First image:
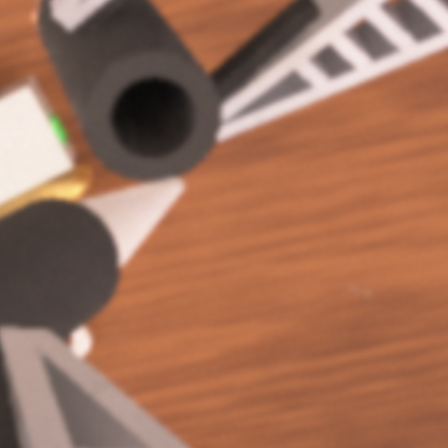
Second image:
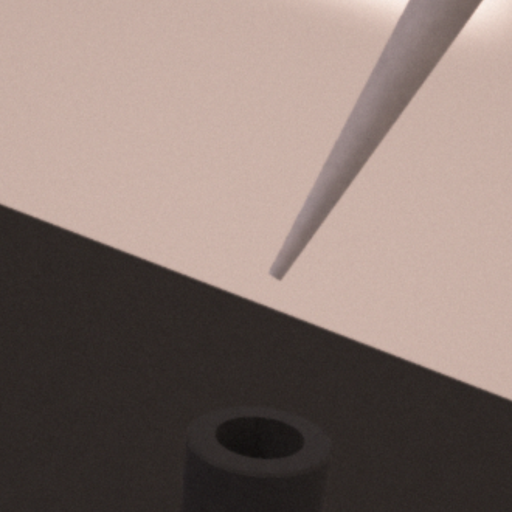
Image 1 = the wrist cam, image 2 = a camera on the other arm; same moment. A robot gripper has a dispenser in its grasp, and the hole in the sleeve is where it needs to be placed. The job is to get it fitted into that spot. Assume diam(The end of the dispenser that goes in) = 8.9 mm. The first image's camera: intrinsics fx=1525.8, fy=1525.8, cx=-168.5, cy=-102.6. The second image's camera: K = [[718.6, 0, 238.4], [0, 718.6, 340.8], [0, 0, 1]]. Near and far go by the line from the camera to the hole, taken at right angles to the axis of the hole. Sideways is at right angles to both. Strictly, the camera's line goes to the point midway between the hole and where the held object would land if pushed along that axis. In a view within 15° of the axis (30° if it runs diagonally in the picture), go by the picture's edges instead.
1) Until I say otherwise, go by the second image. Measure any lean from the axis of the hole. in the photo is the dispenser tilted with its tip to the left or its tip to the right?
left
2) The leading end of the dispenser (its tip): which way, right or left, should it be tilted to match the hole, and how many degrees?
Right, 26°
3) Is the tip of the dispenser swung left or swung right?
It's swung left.
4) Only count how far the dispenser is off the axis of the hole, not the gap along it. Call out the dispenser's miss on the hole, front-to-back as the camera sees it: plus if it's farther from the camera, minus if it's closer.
+1.9 mm
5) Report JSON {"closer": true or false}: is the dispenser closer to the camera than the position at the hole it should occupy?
{"closer": false}
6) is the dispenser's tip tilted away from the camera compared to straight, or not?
no
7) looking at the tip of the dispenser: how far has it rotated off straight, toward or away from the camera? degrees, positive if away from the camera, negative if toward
-9°
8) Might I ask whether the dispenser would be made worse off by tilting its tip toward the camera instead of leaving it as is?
Yes
